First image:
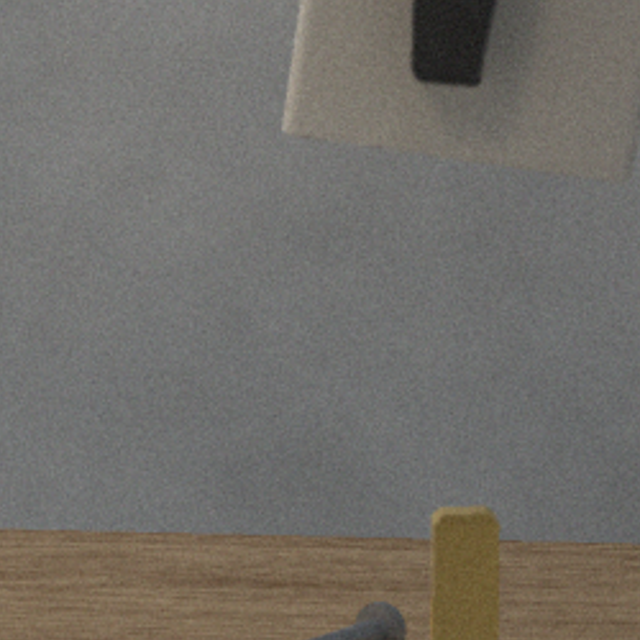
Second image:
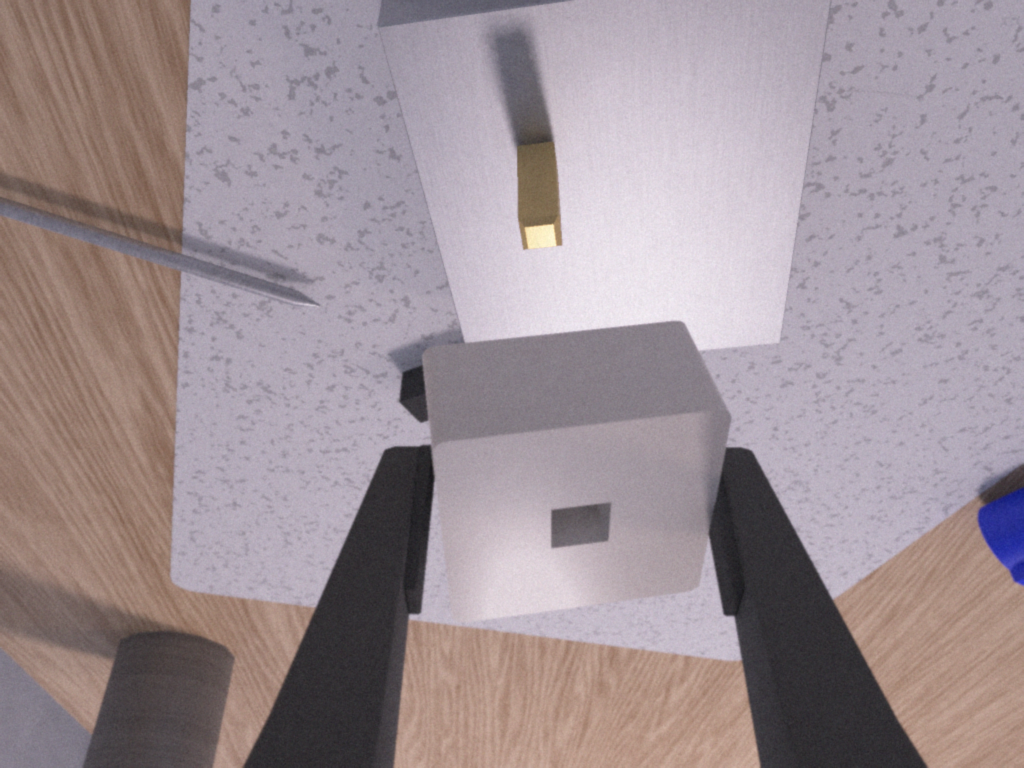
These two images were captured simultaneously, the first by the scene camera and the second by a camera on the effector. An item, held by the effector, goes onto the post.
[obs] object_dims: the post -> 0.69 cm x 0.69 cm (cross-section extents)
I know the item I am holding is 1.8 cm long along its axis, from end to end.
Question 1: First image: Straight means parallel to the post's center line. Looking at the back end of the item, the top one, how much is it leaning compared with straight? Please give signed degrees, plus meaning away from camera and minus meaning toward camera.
-9°
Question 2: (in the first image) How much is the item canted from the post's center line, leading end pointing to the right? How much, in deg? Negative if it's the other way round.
-9
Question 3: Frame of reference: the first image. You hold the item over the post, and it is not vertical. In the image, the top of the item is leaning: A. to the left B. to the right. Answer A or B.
B
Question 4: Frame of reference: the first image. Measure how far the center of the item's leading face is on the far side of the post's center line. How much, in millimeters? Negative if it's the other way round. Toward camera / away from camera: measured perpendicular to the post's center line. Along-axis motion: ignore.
-1.0
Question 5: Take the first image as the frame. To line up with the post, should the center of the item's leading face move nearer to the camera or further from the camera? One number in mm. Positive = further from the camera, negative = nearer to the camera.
1.0
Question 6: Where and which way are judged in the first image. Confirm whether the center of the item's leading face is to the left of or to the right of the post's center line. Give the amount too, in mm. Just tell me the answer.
0.1 mm left
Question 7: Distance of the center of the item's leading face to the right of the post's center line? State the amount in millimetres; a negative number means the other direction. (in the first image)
-0.1
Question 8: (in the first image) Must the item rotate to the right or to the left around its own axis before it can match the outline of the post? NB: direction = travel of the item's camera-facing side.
right
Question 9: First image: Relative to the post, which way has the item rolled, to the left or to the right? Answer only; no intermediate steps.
left
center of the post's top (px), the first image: (465,510)
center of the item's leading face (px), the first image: (467,128)
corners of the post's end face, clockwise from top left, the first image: (441,506), (486,506), (488,513), (443,514)
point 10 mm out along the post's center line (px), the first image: (466,418)
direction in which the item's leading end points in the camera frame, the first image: [-0.08, 0.91, 0.40]
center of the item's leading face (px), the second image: (555,429)
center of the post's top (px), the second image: (540,236)
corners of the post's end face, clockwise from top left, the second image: (525,227), (553,224), (556,245), (528,248)
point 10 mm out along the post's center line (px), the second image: (542,277)
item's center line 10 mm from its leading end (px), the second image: (568,481)
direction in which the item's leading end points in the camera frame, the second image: [-0.14, -0.64, 0.75]
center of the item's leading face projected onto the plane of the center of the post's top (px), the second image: (546,236)
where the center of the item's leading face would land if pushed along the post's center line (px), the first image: (464,511)
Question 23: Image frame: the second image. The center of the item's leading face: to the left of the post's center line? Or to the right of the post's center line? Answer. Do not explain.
right
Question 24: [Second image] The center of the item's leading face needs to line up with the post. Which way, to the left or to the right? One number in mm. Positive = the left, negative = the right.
1.0
